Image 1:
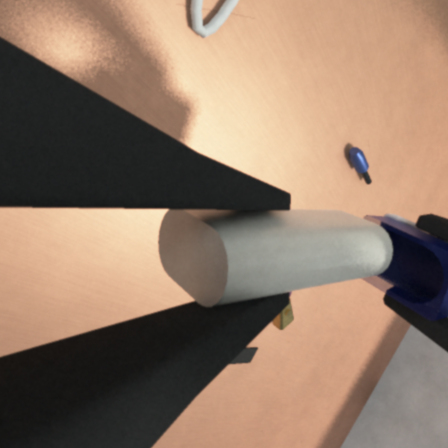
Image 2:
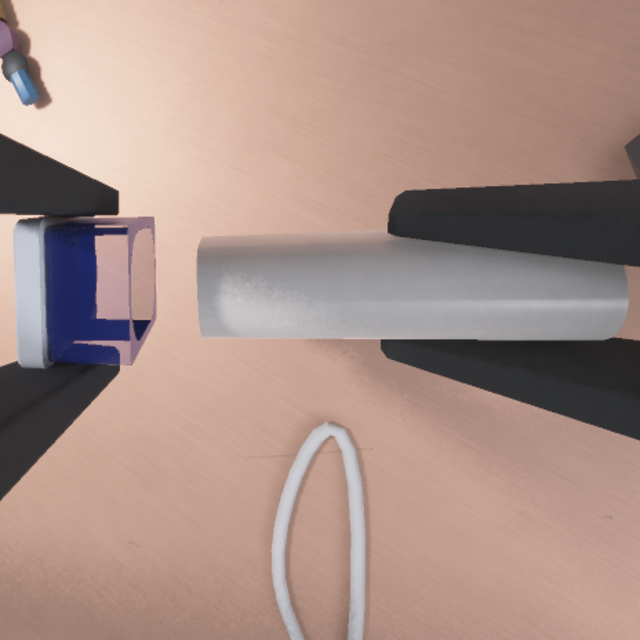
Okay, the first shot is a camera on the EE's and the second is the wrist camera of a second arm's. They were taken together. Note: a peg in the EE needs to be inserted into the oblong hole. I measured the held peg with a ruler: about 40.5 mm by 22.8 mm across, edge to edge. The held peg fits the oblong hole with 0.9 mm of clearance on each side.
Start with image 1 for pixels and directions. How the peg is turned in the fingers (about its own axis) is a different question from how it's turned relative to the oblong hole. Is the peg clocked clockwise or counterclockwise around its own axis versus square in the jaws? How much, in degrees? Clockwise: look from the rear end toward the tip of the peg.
16 degrees clockwise
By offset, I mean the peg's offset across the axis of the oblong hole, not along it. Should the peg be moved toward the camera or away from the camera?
toward the camera
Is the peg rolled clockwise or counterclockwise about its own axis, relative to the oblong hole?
counterclockwise
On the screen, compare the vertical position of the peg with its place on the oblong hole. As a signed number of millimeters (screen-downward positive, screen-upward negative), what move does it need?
+10.5 mm
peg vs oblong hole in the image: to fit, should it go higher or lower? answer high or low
low
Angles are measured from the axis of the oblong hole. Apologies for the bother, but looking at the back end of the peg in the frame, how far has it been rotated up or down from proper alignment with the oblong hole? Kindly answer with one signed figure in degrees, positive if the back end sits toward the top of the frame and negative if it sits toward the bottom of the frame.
-2°
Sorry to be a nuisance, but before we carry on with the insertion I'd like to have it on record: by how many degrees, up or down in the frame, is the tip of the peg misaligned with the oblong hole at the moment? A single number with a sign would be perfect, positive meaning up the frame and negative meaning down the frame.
+2°
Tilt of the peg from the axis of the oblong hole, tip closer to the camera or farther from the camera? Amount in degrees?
0 degrees
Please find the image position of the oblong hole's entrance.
[396, 263]
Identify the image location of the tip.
[351, 241]
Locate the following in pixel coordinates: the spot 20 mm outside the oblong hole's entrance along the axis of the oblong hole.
[370, 266]
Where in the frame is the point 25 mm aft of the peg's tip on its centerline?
[314, 244]
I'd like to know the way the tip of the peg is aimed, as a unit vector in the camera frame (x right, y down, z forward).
[0.74, 0.04, 0.68]
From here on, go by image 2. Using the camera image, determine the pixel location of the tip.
[202, 283]
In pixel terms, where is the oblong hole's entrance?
[144, 279]
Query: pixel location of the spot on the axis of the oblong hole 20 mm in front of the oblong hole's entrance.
[230, 280]
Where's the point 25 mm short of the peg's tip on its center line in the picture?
[302, 281]
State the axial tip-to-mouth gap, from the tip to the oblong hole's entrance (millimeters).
13.1
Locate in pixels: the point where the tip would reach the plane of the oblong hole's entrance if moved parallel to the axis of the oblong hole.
[153, 283]
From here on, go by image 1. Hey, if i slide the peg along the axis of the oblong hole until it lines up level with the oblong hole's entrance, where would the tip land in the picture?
[368, 241]
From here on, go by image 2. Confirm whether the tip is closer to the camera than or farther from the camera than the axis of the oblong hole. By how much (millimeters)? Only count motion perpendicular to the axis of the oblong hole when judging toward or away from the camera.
16.8 mm farther
